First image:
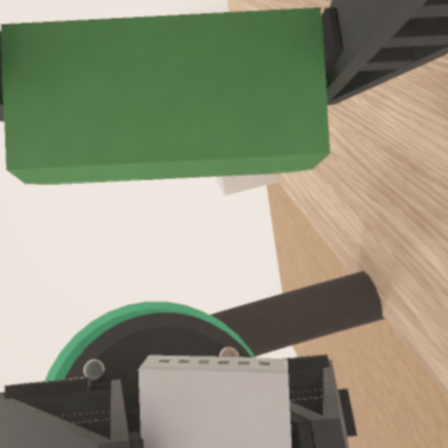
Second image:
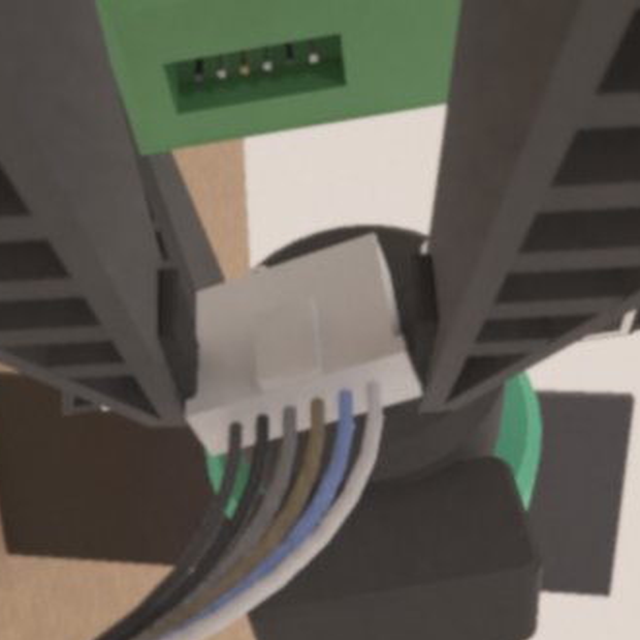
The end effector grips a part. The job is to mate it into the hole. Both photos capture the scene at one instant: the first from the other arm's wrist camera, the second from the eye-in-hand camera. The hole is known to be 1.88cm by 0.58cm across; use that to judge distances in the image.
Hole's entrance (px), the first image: [209, 175]
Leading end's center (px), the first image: [213, 362]
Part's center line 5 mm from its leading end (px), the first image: [215, 403]
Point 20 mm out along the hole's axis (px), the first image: [217, 317]
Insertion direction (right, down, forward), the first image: [-0.05, -1.00, 0.05]
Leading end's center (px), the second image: [292, 280]
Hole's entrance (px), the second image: [256, 75]
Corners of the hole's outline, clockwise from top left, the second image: [162, 64], [340, 33], [347, 86], [176, 114]
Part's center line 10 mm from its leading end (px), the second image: [298, 350]
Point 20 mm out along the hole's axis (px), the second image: [260, 182]
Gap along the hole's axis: 23.4 mm
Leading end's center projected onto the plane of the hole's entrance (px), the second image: [283, 148]
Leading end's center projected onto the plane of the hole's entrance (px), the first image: [203, 174]

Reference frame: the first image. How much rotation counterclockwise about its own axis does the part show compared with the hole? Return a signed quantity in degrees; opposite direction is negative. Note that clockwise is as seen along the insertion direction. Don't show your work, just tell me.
+11

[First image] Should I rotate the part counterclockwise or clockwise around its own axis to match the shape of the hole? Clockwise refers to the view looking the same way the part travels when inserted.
Clockwise

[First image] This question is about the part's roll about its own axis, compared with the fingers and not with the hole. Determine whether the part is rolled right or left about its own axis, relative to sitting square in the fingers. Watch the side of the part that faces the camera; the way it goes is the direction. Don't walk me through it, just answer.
Left

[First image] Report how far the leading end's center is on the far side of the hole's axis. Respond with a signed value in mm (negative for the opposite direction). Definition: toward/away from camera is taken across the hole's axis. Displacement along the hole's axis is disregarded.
-9.1

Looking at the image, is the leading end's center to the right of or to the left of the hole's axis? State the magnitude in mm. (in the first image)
0.8 mm left

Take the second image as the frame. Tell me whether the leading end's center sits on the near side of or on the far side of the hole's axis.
Far side

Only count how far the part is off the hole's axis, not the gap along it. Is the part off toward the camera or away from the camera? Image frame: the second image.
away from the camera

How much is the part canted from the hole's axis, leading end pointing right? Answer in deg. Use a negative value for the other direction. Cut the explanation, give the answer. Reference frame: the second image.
-1

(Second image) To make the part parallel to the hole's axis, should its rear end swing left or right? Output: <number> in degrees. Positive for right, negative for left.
-1
